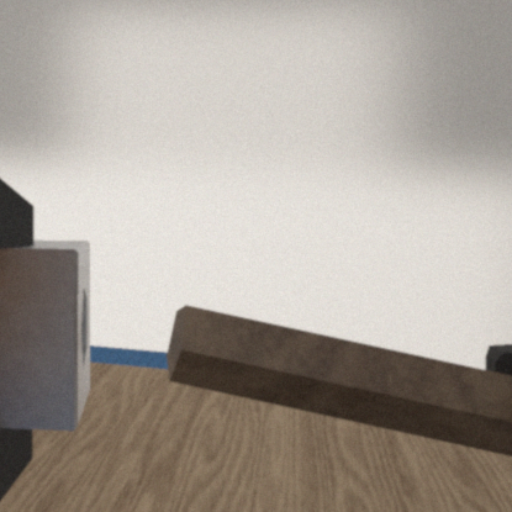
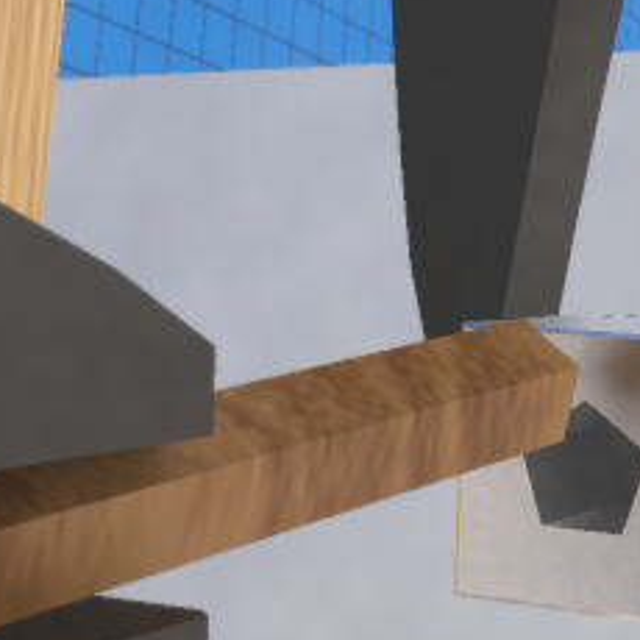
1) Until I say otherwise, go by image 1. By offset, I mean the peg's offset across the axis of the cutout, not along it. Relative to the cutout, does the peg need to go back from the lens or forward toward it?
Back from the lens, 7.1 mm.
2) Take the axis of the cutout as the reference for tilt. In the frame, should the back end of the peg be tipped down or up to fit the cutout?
up
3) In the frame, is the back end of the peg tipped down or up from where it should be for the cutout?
down
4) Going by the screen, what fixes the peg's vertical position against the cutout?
Bring it higher
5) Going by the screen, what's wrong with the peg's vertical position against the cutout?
It's low
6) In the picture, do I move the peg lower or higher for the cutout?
Move it higher in the picture.
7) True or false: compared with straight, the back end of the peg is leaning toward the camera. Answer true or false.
false
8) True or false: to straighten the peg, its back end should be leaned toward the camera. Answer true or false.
true
